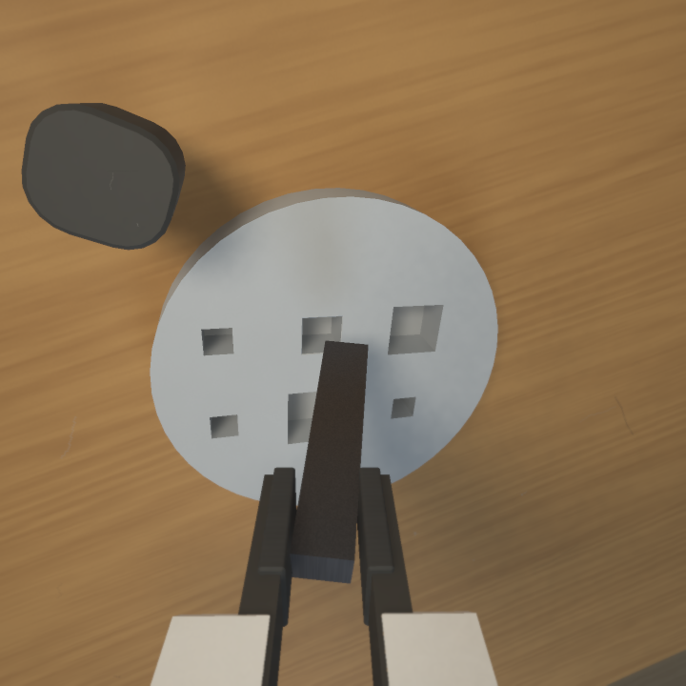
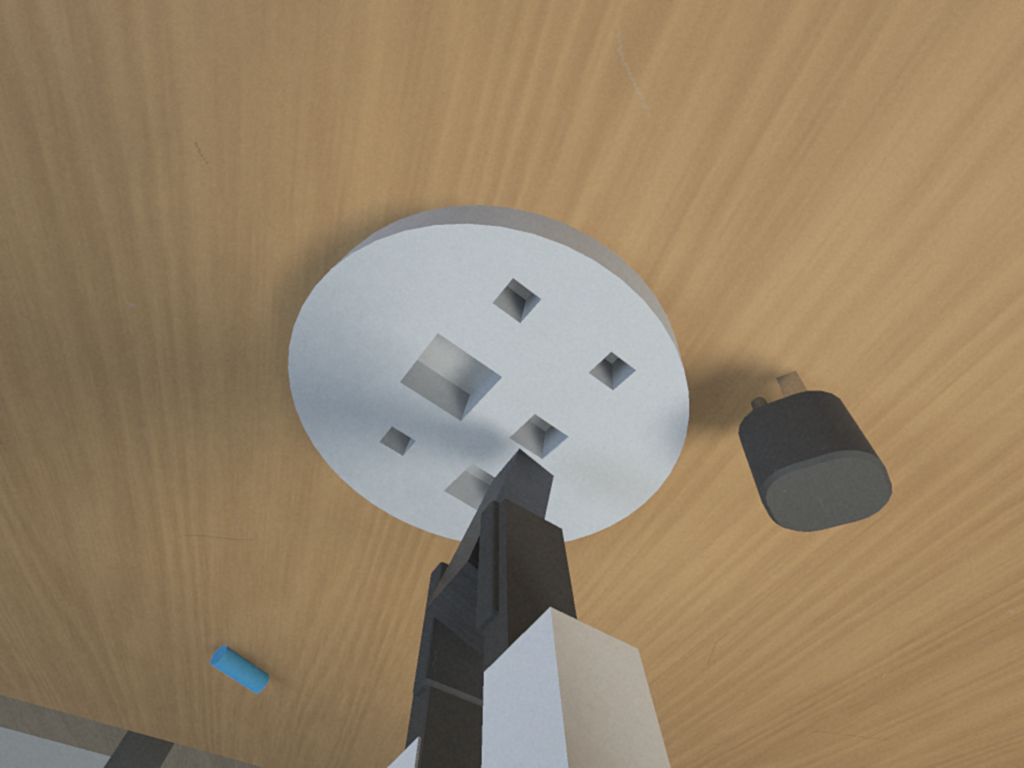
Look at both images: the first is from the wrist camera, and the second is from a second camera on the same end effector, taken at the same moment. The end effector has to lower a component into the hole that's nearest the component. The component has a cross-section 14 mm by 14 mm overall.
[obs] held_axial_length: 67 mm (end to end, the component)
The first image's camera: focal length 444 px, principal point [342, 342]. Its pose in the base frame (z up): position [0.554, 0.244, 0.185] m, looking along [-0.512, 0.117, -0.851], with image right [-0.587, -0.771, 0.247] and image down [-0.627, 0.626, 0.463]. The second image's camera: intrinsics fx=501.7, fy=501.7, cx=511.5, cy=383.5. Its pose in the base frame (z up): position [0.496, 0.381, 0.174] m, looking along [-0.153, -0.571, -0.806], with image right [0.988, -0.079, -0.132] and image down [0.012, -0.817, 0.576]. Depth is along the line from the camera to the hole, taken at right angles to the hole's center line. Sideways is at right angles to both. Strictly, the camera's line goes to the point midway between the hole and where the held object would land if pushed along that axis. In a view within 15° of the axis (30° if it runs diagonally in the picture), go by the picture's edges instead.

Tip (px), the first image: [345, 357]
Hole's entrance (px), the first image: [322, 335]
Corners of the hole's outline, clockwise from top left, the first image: [302, 318], [342, 316], [340, 351], [301, 354]
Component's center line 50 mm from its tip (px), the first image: [329, 497]
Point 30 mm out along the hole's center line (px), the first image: [342, 380]
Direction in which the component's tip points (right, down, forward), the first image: [0.09, -0.68, 0.73]
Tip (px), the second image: [523, 477]
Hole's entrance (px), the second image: [538, 437]
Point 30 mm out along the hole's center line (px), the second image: [529, 505]
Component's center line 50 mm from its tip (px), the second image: [492, 560]
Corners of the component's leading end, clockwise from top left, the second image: [519, 448], [553, 475], [526, 506], [493, 479]
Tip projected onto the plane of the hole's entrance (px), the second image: [528, 444]
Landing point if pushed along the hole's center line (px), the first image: [334, 336]
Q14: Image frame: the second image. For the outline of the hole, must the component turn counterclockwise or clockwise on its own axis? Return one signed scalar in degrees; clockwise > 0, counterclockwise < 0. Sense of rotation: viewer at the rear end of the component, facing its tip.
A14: 2
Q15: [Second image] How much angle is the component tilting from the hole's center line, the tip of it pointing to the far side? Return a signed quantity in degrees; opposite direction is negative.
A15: 24
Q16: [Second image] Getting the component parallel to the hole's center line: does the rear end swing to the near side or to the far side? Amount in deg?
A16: Far side, 24°
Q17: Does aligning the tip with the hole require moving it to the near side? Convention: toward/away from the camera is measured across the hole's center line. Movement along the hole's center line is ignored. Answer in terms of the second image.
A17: Yes
